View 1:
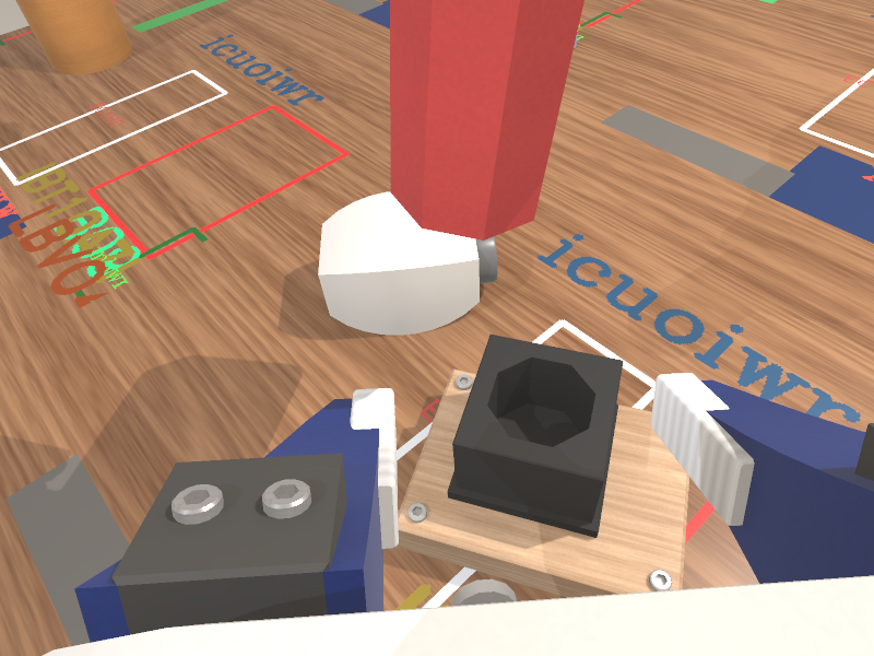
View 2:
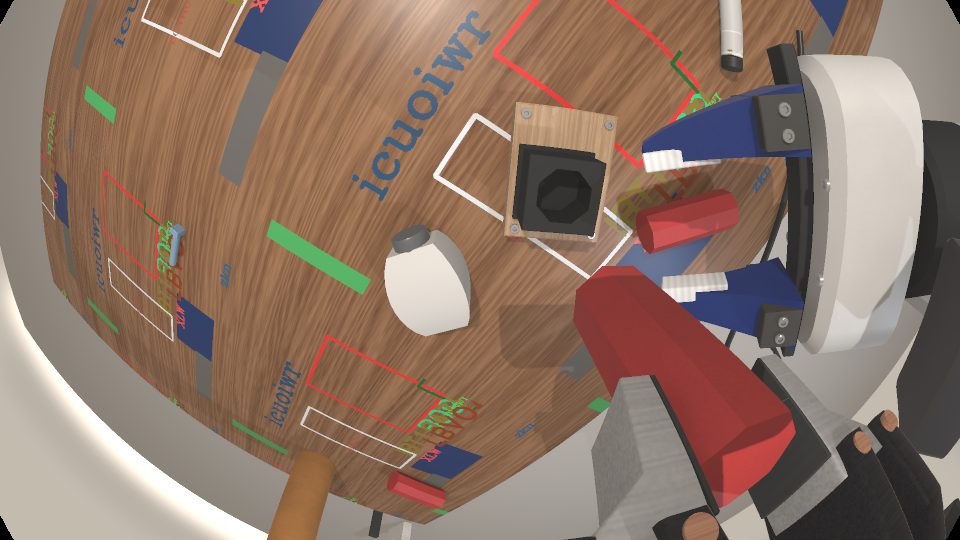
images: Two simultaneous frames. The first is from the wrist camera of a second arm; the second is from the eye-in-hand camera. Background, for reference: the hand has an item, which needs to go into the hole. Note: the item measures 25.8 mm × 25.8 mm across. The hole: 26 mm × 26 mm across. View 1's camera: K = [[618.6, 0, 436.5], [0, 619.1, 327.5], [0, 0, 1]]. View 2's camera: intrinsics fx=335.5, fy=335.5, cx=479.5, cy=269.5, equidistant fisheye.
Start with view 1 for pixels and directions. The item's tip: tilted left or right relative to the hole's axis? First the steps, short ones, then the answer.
Tip at (467, 187)
30 mm back along its center line: (486, 19)
If it were straight, that would be at (461, 16)
The difference has a component of 25.7 px right
At about 6.94 px/mm, that's 25.7 / 6.94 = 3.7 mm
Its back end leans asin(3.7 / 30) = 7° that way, so its tip points left
=> left
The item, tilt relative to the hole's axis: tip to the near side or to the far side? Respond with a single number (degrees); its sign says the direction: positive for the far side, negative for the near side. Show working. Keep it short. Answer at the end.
Tip at (467, 187)
30 mm back along its center line: (486, 19)
If it were straight, that would be at (461, 16)
The difference has a component of 2.0 px to the near side
At about 3.01 px/mm, that's 2.0 / 3.01 = 0.7 mm
Its back end leans asin(0.7 / 30) = 1° that way, so its tip points to the far side
=> 1
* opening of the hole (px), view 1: (541, 399)
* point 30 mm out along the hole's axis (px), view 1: (549, 322)
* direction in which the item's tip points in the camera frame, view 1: [-0.05, 0.63, 0.77]
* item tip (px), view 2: (612, 304)
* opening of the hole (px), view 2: (564, 197)
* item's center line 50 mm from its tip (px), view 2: (693, 410)
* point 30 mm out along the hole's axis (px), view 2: (582, 216)
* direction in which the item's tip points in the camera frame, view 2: [0.00, -0.34, 0.94]
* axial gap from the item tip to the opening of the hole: 65.8 mm
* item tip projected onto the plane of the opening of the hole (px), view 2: (566, 231)
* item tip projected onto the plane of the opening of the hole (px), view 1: (474, 396)
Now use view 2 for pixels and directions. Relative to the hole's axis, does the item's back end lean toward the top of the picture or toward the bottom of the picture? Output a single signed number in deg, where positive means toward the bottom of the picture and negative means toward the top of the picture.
-7
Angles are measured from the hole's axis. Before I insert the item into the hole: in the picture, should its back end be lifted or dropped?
Dropped
